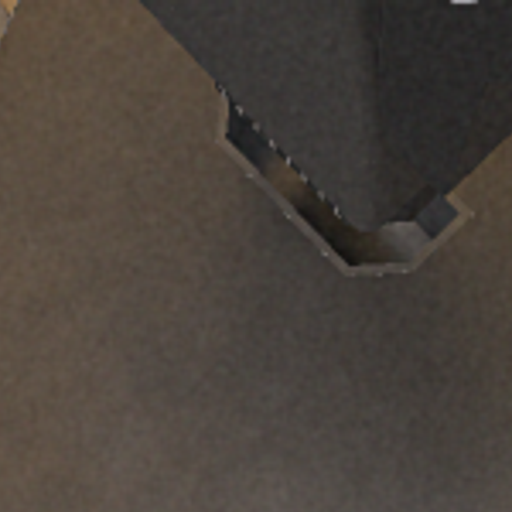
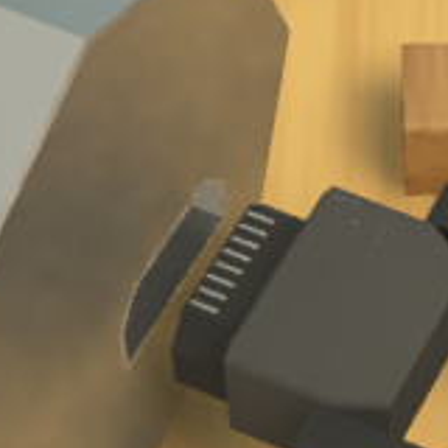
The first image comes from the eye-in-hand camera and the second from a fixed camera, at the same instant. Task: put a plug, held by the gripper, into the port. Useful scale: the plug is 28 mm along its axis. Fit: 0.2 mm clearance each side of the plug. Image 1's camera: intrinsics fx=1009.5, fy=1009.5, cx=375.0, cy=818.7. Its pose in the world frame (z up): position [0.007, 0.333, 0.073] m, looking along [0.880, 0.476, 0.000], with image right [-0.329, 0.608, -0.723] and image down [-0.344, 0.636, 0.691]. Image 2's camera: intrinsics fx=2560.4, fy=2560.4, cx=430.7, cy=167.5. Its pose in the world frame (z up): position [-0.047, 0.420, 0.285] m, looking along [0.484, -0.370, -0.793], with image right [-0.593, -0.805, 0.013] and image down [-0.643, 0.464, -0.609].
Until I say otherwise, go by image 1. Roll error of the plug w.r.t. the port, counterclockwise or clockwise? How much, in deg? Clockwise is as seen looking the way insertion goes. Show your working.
Across its leading end, its midline runs from (281, 159) to (369, 75)
Matched to the port, that would run from (281, 159) to (369, 75)
So it's rolled about 0°
Answer: 0 deg
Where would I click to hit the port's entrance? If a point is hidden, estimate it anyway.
(329, 161)
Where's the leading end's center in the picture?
(325, 117)
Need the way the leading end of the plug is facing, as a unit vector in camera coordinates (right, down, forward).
[0.00, 0.00, 1.00]
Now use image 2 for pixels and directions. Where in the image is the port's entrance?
(173, 263)
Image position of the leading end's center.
(218, 280)
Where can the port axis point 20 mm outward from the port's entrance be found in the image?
(321, 322)
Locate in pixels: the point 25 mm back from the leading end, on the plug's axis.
(406, 356)
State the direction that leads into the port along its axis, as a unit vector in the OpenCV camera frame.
[-0.90, -0.34, 0.25]
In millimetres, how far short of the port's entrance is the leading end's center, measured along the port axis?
6.1 mm
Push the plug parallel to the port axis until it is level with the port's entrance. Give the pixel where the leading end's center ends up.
(173, 262)
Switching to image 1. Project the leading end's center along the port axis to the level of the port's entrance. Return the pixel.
(328, 162)
